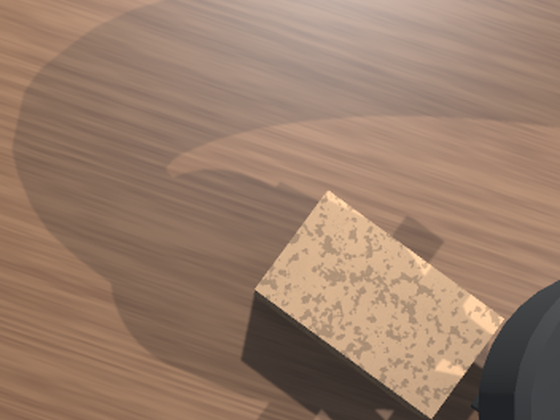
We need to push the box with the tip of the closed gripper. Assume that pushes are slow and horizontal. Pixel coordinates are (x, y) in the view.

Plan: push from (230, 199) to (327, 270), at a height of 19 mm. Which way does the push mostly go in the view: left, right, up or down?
right

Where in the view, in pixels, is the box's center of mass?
(374, 306)

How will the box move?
It slides along with almost no turn.
